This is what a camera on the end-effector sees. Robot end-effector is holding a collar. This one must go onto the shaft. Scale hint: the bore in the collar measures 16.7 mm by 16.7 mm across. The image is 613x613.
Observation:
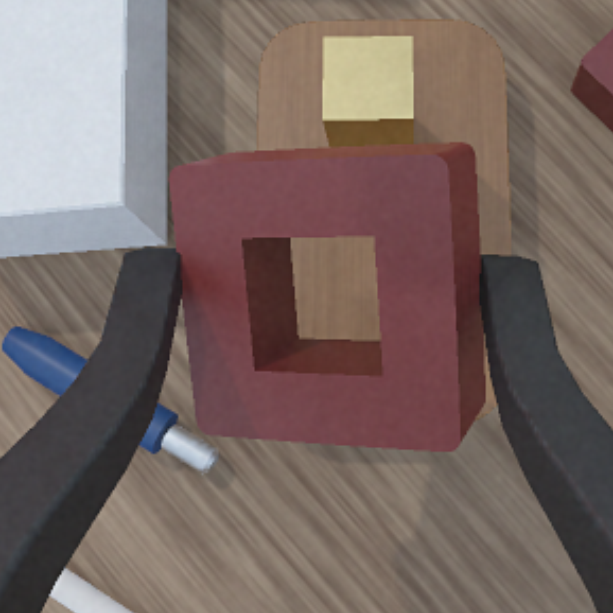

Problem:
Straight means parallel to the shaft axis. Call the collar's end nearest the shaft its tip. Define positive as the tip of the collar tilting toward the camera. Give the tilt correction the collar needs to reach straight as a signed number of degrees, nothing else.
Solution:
21
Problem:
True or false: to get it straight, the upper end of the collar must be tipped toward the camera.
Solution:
False
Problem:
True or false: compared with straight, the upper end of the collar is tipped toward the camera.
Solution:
True
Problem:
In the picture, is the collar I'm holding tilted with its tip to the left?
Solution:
No
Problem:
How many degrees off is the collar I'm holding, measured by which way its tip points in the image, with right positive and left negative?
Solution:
20°
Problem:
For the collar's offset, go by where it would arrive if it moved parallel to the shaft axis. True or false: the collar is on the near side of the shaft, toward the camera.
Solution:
True
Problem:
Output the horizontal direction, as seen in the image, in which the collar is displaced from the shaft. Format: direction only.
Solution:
left
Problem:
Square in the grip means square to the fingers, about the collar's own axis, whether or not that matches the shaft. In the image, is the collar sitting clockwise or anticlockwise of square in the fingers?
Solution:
anticlockwise
